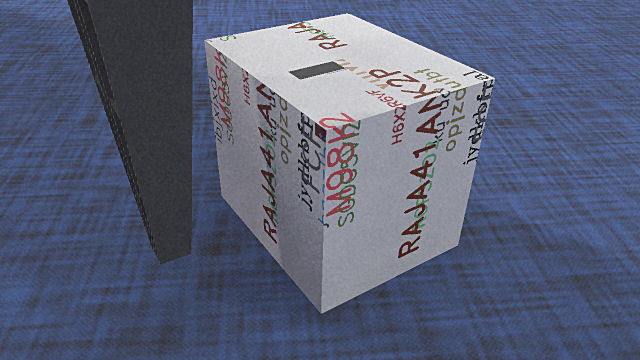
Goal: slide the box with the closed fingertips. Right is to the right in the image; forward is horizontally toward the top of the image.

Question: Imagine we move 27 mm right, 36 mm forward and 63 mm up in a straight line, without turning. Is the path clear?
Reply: No
